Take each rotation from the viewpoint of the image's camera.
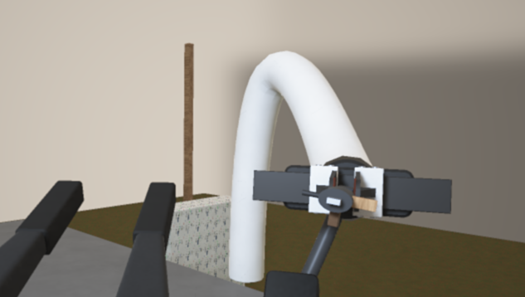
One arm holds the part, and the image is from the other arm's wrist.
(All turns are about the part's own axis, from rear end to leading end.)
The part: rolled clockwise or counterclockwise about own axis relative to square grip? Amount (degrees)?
Clockwise, 7°
